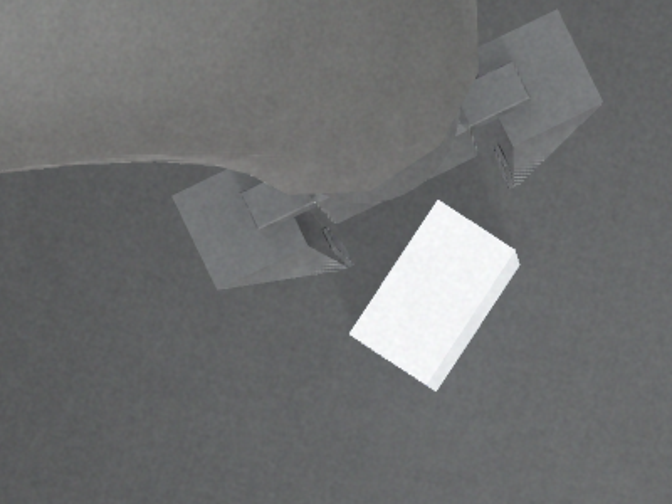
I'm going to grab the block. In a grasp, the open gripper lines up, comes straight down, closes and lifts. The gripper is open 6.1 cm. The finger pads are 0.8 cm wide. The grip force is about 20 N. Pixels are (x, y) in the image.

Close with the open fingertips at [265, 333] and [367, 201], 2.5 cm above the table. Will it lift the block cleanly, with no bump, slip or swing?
No.
